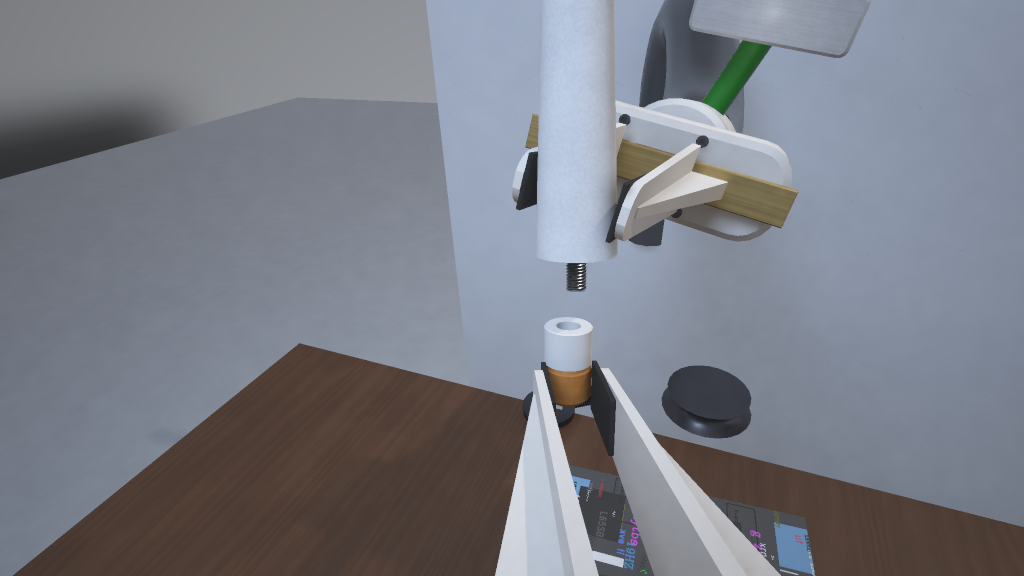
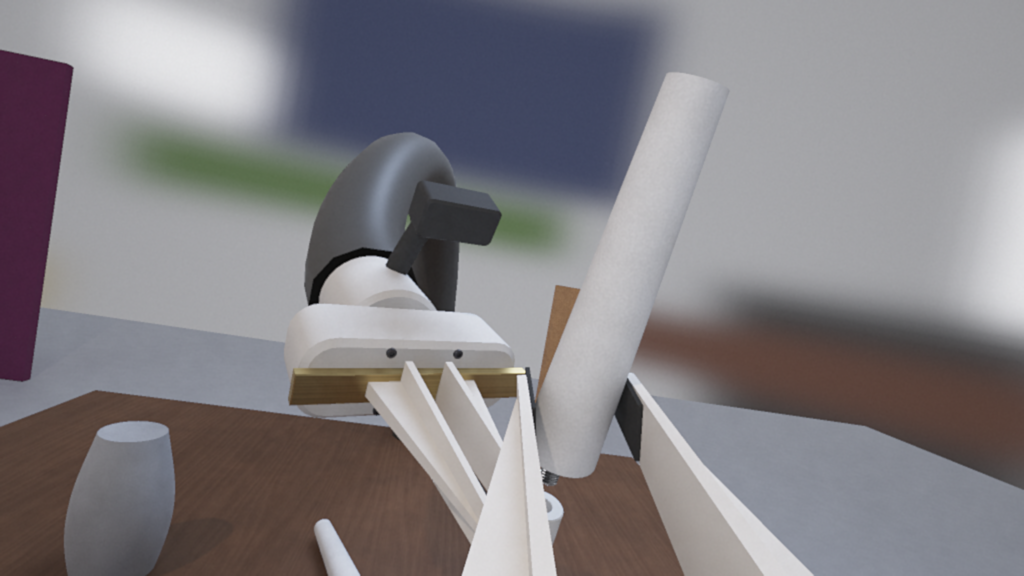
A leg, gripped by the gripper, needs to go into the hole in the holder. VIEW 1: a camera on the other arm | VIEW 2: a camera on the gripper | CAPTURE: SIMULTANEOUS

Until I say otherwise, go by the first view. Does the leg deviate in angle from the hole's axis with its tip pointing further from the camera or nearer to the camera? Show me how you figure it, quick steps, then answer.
If it were straight, the leg would be seen about 72° from end-on
It's seen about 75° from end-on
Its rear end leans 75 - 72 = 3° further from the camera, so its tip points nearer to the camera
Answer: nearer
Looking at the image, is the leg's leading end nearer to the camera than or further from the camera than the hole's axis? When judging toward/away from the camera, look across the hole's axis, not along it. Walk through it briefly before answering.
The first view: tip at x=576, y=289, hole at x=568, y=325
The second view: tip at x=547, y=479, hole at x=541, y=504
Let g be the gap along the axis, d the offset away from the first view's camera, and s the offset to the right in the first view
s ≈ 2.0 mm
In the first view it looks 10.4 mm out along the axis: 0.93 g + 0.37 d = 10.4
In the second view it looks 7.1 mm out along the axis: 0.82 g - 0.47 d - 0.34 s = 7.1
Solving: g = 10.5 mm, d = 1.7 mm
Answer: further
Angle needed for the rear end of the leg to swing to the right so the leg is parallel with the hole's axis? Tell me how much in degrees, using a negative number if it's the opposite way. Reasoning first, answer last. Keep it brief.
Tip at x=576, y=289
50 mm back along its center line: x=576, y=108
If it were straight, that would be at x=580, y=107
The difference has a component of 3.1 px to the left
At about 3.83 px/mm, that's 3.1 / 3.83 = 0.8 mm
Its rear end leans asin(0.8 / 50) = 1° that way, so its tip points to the right
Answer: 1
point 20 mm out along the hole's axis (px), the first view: x=569, y=259
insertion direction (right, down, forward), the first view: [0.02, 0.95, 0.30]
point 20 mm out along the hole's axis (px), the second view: x=559, y=449
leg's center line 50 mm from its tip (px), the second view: x=603, y=332
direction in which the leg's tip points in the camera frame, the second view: [-0.29, 0.92, 0.28]
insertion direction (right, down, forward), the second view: [-0.26, 0.93, 0.24]
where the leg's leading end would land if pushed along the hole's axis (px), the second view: x=538, y=508
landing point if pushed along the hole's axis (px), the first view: x=575, y=323
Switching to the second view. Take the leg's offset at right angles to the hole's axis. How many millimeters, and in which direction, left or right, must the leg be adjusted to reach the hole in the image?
0.6 mm, right
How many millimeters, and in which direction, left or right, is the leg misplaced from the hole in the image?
0.6 mm, left
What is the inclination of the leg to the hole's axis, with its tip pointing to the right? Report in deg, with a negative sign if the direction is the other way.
-2
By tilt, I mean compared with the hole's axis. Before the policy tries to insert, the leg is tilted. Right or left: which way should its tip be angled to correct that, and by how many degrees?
Right, 2 degrees
